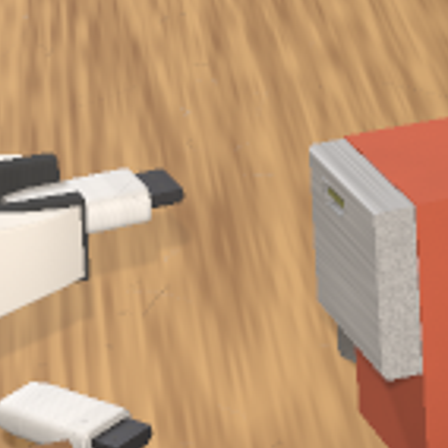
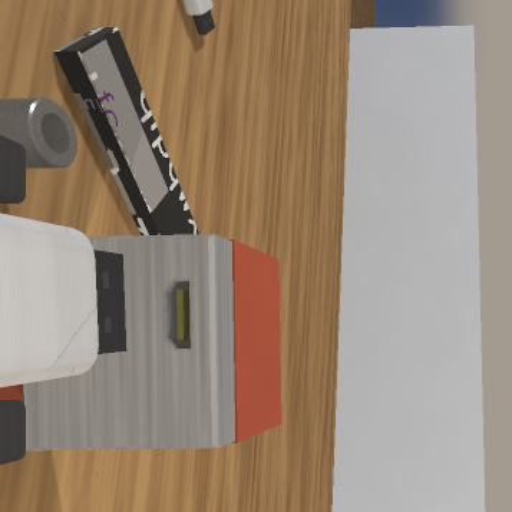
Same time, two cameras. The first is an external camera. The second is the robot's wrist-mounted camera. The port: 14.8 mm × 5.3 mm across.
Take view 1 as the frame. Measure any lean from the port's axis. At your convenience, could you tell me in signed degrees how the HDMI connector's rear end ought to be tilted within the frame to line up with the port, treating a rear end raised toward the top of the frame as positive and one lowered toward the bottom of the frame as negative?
+2°

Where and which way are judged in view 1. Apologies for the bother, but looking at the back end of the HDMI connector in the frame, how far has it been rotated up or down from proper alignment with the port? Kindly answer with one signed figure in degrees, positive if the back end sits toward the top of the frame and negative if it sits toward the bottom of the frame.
-2°

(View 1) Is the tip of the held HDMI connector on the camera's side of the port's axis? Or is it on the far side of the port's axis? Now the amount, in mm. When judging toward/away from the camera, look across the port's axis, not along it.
5.2 mm to the camera's side

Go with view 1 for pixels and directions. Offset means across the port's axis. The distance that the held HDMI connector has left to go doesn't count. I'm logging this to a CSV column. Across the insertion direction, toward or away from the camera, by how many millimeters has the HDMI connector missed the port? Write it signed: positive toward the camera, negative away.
5.2

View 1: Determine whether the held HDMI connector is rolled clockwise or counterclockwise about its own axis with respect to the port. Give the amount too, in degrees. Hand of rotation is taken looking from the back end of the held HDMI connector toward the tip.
1° clockwise

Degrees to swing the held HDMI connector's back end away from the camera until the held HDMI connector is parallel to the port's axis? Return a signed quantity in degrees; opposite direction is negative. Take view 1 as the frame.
3

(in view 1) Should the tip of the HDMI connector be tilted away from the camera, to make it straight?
No

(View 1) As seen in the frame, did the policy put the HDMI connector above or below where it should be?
Above
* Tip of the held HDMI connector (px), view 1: [174, 186]
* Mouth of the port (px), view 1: [333, 199]
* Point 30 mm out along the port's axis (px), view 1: [218, 221]
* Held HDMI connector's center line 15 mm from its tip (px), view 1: [115, 199]
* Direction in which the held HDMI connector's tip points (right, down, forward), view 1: [0.93, -0.15, 0.34]
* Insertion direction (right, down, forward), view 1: [0.95, -0.13, 0.28]
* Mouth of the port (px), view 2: [178, 314]
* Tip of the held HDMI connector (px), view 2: [110, 302]
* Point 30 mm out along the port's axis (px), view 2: [83, 305]
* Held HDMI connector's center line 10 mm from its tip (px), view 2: [60, 301]
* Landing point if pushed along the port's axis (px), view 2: [229, 316]
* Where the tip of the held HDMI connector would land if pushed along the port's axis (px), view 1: [331, 157]

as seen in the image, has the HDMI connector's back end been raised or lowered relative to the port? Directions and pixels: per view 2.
it's been lowered.

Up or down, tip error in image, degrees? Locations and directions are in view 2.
Up 3°
